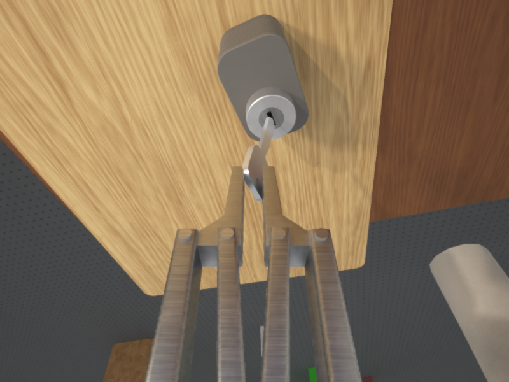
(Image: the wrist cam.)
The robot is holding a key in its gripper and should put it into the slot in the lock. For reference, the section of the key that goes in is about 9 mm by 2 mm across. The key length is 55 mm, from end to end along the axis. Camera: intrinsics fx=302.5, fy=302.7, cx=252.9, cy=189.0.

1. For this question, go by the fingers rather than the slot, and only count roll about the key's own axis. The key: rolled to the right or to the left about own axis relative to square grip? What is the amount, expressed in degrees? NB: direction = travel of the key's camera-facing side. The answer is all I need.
23° left

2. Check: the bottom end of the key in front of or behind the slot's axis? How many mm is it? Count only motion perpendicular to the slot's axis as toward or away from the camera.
0 mm

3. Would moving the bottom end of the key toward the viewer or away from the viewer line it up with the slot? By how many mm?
0 mm

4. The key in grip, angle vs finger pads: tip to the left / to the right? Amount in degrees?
11° right

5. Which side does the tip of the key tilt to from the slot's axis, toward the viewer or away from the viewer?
toward

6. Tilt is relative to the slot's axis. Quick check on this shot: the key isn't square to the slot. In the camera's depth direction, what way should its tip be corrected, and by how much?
Away from the camera, 3°

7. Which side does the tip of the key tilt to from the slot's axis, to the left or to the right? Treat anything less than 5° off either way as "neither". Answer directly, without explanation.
right

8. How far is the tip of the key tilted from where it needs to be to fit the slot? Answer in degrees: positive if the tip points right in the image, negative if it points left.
+14°
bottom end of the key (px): (271, 120)
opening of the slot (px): (271, 119)
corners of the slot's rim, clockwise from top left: (266, 112), (270, 111), (276, 124), (271, 126)
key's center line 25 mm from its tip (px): (264, 148)
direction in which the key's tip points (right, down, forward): [0.19, -0.73, 0.66]
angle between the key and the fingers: 11°
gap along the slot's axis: 2 mm
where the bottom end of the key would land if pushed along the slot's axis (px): (271, 119)
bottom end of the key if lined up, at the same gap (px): (271, 120)
